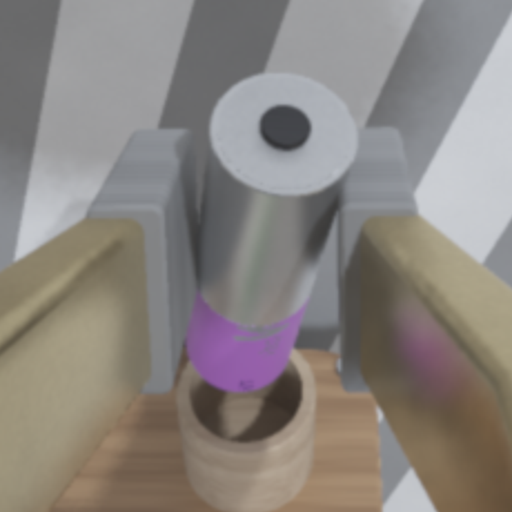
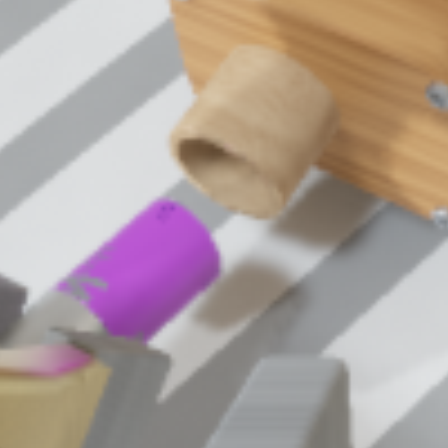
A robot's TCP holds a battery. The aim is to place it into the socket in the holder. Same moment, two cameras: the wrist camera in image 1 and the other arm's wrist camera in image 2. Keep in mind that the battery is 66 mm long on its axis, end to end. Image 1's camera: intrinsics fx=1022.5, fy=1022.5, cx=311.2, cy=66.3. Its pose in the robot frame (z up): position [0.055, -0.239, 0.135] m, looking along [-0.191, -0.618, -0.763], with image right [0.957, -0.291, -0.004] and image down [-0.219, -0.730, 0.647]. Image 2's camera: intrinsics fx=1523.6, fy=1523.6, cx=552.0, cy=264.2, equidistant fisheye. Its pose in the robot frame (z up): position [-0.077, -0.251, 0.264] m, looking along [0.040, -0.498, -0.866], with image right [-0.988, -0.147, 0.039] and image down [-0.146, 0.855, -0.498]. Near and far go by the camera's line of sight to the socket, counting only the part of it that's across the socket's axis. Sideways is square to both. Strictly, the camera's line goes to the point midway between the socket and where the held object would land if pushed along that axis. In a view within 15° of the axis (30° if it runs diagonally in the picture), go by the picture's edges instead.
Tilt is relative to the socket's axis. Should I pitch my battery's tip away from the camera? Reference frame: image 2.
No.

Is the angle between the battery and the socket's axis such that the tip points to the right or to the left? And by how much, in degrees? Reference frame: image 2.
12 deg right
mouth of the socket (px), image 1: x=246, y=390
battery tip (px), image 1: x=239, y=340
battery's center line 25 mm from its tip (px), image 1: x=253, y=275
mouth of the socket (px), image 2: x=222, y=175
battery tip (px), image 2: x=185, y=238
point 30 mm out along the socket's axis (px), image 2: x=132, y=303
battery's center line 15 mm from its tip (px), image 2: x=129, y=289
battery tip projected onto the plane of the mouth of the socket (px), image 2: x=227, y=180
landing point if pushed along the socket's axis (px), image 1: x=241, y=386

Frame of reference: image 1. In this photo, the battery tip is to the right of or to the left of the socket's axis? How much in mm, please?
0.9 mm left
